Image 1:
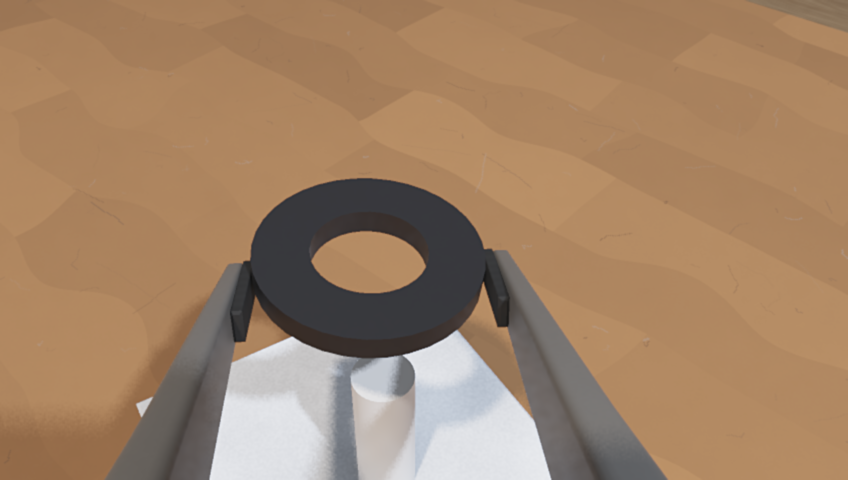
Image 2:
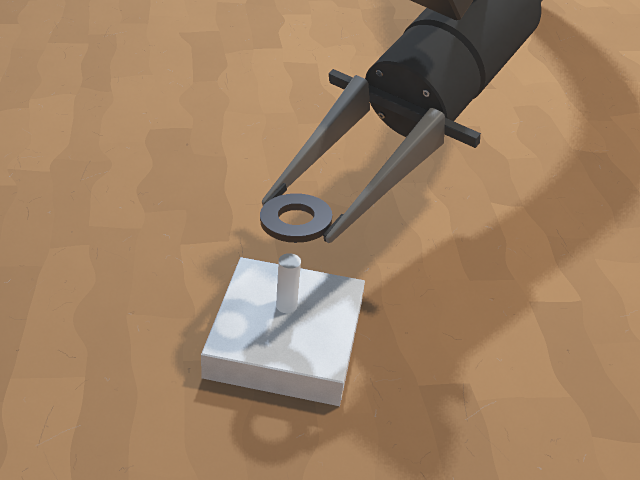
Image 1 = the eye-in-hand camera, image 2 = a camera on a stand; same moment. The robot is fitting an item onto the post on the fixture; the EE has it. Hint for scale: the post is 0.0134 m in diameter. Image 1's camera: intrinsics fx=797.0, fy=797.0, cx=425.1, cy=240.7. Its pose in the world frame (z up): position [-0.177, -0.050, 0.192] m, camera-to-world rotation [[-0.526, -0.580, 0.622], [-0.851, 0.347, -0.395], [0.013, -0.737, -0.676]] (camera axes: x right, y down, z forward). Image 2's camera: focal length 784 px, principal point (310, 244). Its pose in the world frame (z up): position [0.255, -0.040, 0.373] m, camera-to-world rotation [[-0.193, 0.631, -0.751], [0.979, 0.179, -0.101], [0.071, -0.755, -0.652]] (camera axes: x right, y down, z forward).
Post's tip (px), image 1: (383, 375)
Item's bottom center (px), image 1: (368, 270)
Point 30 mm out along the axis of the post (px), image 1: (379, 271)
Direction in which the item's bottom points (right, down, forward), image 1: [-0.09, 0.74, 0.67]
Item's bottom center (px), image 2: (296, 220)
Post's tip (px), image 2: (289, 260)
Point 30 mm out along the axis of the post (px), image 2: (292, 221)
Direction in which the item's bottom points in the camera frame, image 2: [-0.01, 0.79, 0.62]
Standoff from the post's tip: 31.3 mm
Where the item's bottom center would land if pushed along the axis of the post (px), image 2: (293, 261)
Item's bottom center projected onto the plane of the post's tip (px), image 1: (374, 378)

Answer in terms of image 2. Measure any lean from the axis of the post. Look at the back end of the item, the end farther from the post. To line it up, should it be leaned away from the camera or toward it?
Toward it

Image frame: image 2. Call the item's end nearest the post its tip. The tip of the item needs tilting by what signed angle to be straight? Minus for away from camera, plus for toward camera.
-3°

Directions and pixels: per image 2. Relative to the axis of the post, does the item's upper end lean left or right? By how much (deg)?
Left, 3°

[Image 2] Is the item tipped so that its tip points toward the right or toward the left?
Its tip points toward the right.

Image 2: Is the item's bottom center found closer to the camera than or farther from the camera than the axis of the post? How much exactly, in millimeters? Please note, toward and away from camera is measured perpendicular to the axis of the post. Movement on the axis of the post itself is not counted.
Closer, 0.5 mm

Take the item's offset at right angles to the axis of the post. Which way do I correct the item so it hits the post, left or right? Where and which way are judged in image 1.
right

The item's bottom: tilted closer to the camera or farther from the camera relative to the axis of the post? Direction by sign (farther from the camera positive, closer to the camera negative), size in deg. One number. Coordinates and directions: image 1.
0
